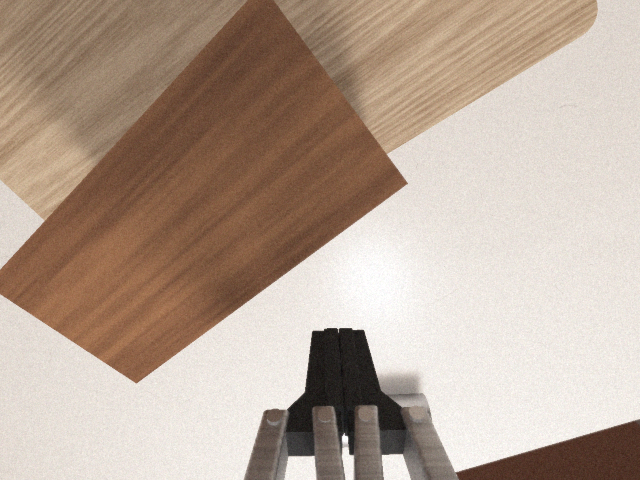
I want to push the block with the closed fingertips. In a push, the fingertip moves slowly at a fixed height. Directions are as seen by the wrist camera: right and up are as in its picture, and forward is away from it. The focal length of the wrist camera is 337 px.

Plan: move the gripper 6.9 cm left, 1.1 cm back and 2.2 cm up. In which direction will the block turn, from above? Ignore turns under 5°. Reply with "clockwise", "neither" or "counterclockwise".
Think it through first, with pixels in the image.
The push goes from (338, 341) to (158, 292).
In the image, it goes mostly left.
The center of mass is at (219, 192). Projected to the push's height, it's at (198, 217).
The push's line passes below the center of mass.
Pushing left, below the center of mass, turns it clockwise.
Answer: clockwise

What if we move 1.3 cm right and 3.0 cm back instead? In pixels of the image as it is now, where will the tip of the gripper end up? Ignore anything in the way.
(382, 368)

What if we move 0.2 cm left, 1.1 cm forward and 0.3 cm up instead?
(333, 328)

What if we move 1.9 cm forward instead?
(336, 329)

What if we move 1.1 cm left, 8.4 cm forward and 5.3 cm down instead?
(315, 383)
